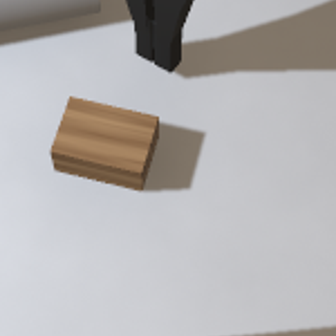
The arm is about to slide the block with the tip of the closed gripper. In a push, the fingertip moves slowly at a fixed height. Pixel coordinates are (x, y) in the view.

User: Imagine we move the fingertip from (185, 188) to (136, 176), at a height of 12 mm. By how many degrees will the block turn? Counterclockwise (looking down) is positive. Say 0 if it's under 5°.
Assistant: -19
